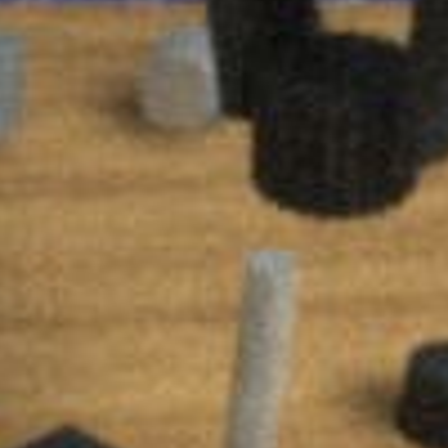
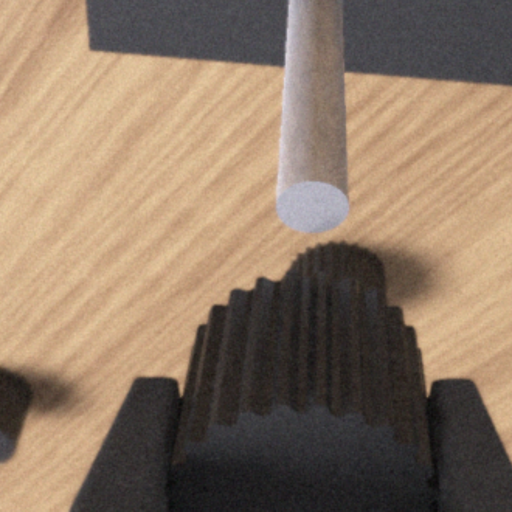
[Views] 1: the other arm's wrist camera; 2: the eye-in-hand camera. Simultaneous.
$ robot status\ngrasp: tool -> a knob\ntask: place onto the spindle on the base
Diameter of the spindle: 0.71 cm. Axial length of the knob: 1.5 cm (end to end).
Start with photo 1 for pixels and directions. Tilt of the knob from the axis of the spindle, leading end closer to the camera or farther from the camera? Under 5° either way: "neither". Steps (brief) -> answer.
If it were straight, the knob would be seen about 69° from end-on
It's seen about 60° from end-on
Its tail end leans 69 - 60 = 9° closer to the camera, so its leading end points farther from the camera
So: farther
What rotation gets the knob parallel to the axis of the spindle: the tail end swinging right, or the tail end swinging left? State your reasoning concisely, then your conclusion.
Leading end at (333, 177)
10 mm back along its center line: (338, 108)
If it were straight, that would be at (344, 103)
The difference has a component of 5.9 px left
At about 7.77 px/mm, that's 5.9 / 7.77 = 0.8 mm
Its tail end leans asin(0.8 / 10) = 5° that way, so its leading end points right
So: right
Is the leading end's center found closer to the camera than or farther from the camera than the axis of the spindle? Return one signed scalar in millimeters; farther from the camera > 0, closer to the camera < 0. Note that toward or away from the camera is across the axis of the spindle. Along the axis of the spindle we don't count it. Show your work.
Photo 1: leading end at (333, 177), spindle at (273, 263)
Photo 2: leading end at (306, 361), spindle at (312, 207)
Let g be the gap along the axis, d the offset away from photo 1's camera, and s the offset to the right in photo 1
s ≈ 6.1 mm
In photo 1 it looks 12.1 mm out along the axis: 0.91 g + 0.41 d - 0.01 s = 12.1
In photo 2 it looks -0.4 mm across the axis (right is positive): 0.47 d - 0.88 s = -0.4
Solving: g = 8.6 mm, d = 10.6 mm
So: 10.6
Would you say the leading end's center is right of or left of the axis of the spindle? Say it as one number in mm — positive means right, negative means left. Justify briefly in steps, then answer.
Leading end at (333, 177), spindle at (273, 263)
Gap along the axis ≈ 8.5 mm
Pushed straight on, it lands at (324, 236)
Its miss has a component of 45.8 px right
Scale that way ≈ 7.47 px/mm
Offset = 45.8 / 7.47 = 6.1 mm
So: 6.1
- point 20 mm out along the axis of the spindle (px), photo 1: (294, 114)
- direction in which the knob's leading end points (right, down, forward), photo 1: [0.03, 0.72, 0.70]
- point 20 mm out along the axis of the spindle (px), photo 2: (309, 394)
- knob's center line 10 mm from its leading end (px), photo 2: (303, 448)
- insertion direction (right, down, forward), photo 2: [-0.01, -0.59, 0.81]
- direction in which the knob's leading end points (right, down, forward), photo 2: [0.00, -0.43, 0.90]
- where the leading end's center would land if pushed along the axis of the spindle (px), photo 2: (307, 290)
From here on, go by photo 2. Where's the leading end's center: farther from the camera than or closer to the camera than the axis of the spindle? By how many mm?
12.3 mm farther
